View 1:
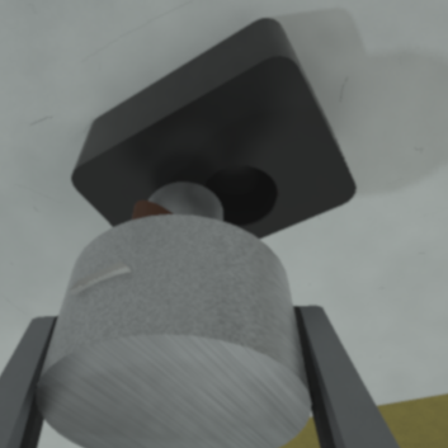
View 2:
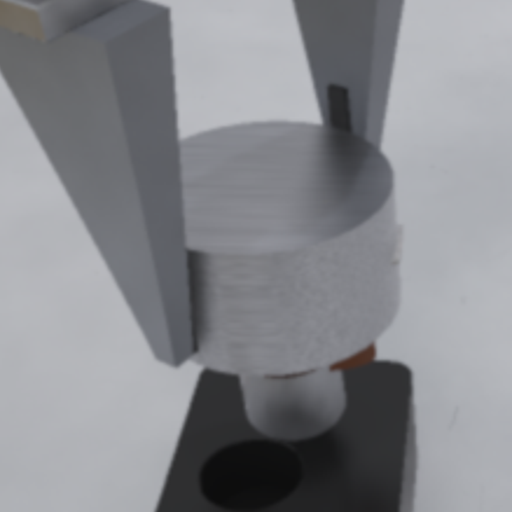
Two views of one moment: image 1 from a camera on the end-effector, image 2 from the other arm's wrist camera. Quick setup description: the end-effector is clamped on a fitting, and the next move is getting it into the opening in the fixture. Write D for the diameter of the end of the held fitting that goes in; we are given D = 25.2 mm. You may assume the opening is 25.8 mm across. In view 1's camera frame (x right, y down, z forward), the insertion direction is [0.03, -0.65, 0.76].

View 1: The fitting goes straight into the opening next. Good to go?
No. Shift the fitting 18.4 mm right and 1.3 mm farther from the camera. Then guide it straight in.
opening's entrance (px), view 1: [239, 197]
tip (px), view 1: [184, 211]
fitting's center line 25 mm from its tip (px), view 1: [181, 267]
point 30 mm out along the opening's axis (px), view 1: [245, 261]
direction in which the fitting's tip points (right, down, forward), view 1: [0.03, -0.65, 0.76]
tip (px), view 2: [296, 409]
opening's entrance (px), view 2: [251, 473]
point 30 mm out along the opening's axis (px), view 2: [234, 383]
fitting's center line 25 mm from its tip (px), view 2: [285, 333]
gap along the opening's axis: 8.2 mm
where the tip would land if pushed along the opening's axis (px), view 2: [300, 432]
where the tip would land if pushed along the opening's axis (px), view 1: [185, 195]

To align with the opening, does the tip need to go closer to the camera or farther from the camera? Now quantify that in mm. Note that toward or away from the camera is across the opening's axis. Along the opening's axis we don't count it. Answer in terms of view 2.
12.2 mm closer

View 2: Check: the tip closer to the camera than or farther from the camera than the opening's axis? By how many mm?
12.2 mm farther
